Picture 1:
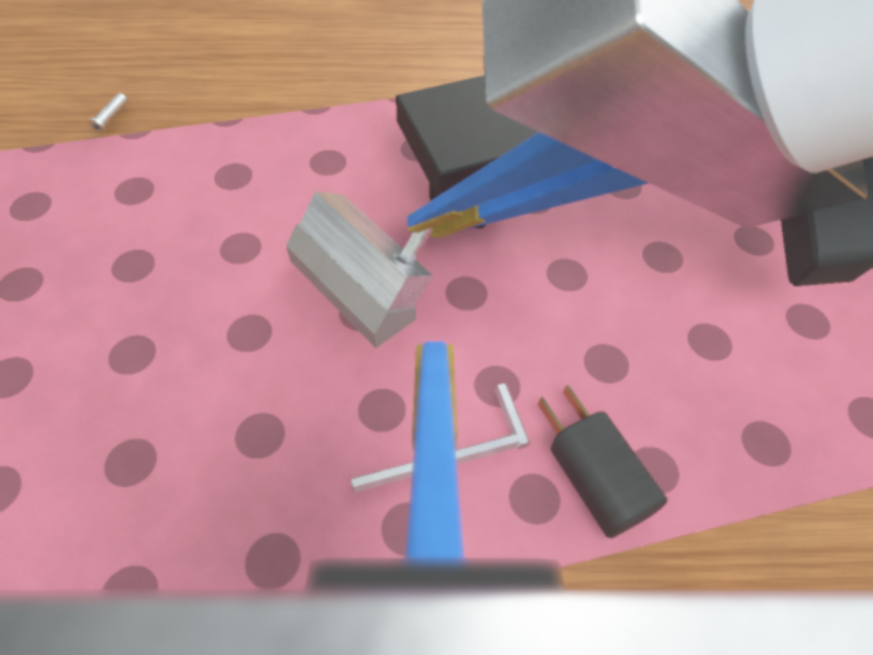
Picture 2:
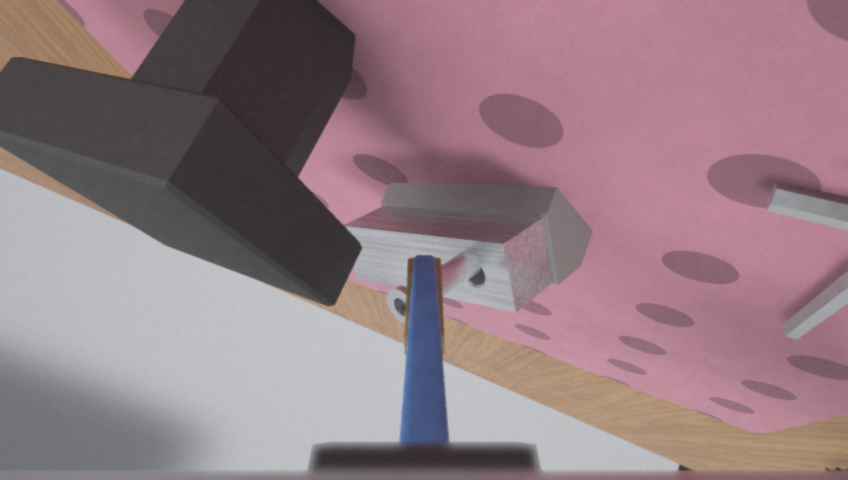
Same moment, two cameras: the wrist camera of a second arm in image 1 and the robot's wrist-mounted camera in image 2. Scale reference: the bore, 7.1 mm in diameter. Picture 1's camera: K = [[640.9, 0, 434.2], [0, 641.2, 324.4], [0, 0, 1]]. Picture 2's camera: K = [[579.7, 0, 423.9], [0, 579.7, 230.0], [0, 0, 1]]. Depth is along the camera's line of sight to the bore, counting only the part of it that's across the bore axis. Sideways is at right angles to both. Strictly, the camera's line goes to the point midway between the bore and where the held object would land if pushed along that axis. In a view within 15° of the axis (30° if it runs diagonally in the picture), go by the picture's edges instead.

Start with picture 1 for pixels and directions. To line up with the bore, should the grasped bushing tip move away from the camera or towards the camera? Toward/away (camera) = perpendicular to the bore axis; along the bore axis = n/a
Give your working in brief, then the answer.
Picture 1: tip at (407, 259), bore at (402, 259)
Picture 2: tip at (470, 262), bore at (473, 273)
Let g be the gap along the axis, d the offset away from picture 1's camera, and s the offset to the right in picture 1
s ≈ 1.8 mm
In picture 1 it looks 1.3 mm out along the axis: 0.93 g + 0.36 d = 1.3
In picture 2 it looks -3.0 mm across the axis (down is positive): -1.0 d + 0.02 s = -3.0
Solving: g = 0.2 mm, d = 3.0 mm
Final answer: Towards

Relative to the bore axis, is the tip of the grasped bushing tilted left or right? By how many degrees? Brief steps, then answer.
Tip at (407, 259)
10 mm back along its center line: (417, 240)
If it were straight, that would be at (417, 240)
The difference has a component of 0.2 px right
At about 2.29 px/mm, that's 0.2 / 2.29 = 0.1 mm
Its tail end leans asin(0.1 / 10) = 1° that way, so its tip points left
Final answer: Left, 1°
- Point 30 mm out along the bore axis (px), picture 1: (434, 201)
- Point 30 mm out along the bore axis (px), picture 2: (393, 328)
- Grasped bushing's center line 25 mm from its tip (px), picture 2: (404, 304)
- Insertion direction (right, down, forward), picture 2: [0.67, -0.38, 0.64]
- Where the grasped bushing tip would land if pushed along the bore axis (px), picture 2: (470, 262)
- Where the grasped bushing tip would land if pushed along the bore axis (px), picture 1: (406, 259)
